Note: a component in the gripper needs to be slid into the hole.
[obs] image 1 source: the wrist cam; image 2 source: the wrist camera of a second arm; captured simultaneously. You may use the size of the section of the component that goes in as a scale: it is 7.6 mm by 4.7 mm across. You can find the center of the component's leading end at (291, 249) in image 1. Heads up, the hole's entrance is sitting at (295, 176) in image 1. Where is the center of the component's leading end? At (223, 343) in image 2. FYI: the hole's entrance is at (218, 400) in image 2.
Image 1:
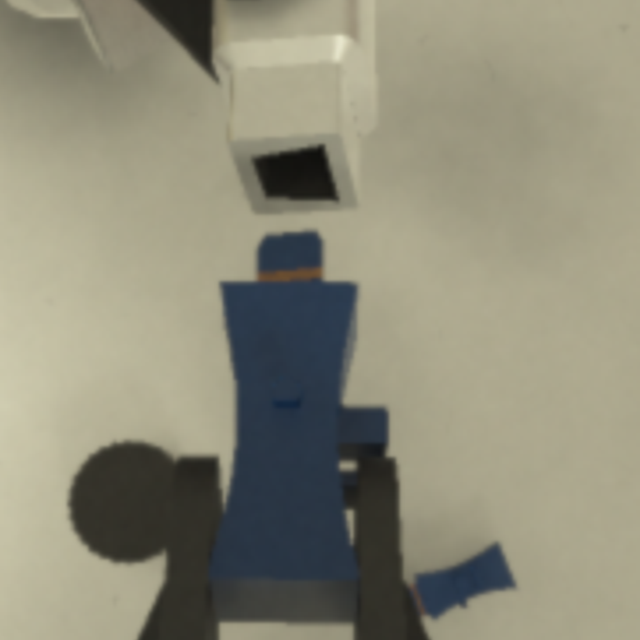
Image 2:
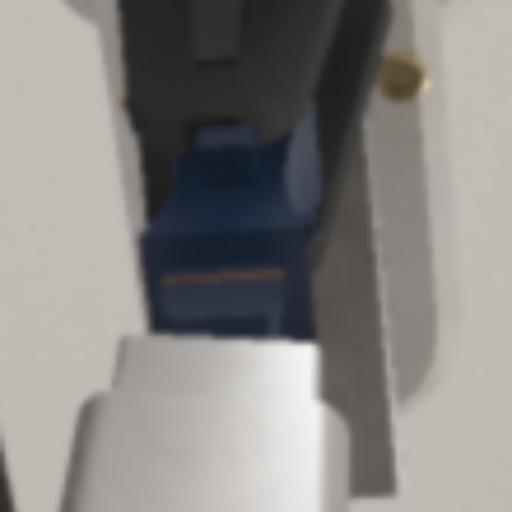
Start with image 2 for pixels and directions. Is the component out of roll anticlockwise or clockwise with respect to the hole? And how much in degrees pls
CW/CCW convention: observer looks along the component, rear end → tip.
Clockwise, 8°
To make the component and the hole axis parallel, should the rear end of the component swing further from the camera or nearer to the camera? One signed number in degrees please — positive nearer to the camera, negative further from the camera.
0
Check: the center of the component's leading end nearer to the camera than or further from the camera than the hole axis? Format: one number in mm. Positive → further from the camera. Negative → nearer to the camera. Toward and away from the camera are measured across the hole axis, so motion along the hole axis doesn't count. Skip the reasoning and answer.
0
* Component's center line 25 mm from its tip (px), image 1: (284, 593)
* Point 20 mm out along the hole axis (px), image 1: (291, 428)
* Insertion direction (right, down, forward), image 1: [0.02, -0.84, 0.54]
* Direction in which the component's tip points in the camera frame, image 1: [0.02, -0.84, 0.55]
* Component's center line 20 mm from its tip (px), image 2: (240, 183)
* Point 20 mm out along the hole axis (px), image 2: (234, 226)
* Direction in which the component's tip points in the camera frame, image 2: [-0.07, 0.42, -0.90]
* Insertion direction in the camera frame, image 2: [-0.06, 0.42, -0.90]
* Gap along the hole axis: 6 mm
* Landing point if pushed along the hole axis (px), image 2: (218, 403)
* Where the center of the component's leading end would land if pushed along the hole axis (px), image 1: (292, 176)
